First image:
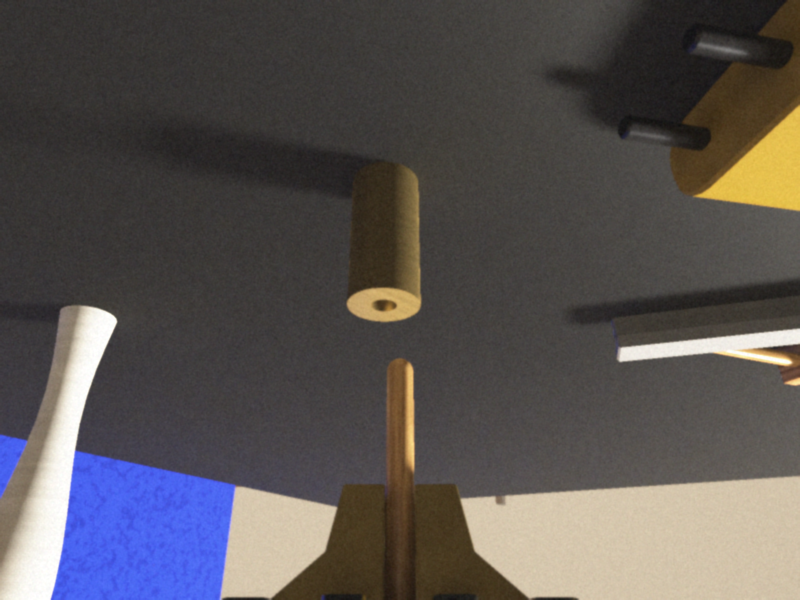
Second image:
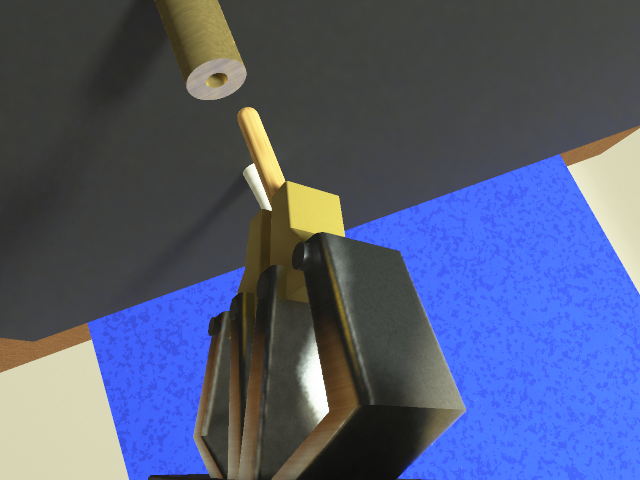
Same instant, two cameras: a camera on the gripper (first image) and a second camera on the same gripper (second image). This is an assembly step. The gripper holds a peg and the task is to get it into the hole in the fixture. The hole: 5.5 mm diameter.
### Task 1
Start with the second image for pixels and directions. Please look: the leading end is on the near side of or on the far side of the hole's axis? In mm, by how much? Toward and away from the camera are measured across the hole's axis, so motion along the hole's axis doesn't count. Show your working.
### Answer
The second image: leading end at x=244, y=109, hole at x=217, y=80
The first image: leading end at x=399, y=359, hole at x=383, y=305
Let g be the gap along the axis, d the offset away from the second image's camera, and s the offset to the right in the second image
s ≈ 3.8 mm
In the second image it looks 8.2 mm out along the axis: 0.81 g + 0.58 d - 0.01 s = 8.2
In the first image it looks 3.5 mm across the axis (right is positive): -0.82 d + 0.58 s = 3.5
Solving: g = 11.3 mm, d = -1.6 mm
=> 1.6 mm to the near side

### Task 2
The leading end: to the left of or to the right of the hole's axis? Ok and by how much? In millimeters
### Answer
3.8 mm right

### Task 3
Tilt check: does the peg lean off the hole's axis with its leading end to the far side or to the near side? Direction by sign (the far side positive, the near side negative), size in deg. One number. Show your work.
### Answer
If it were straight, the peg would be seen about 58° from end-on
It's seen about 58° from end-on
Its tail end leans 58 - 58 = 0°
=> 0
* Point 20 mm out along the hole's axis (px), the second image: x=243, y=148
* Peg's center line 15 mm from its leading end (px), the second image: x=265, y=162
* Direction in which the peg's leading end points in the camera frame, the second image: [-0.37, -0.90, 0.23]
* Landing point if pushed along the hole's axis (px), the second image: x=229, y=71
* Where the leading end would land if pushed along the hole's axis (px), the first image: x=399, y=310
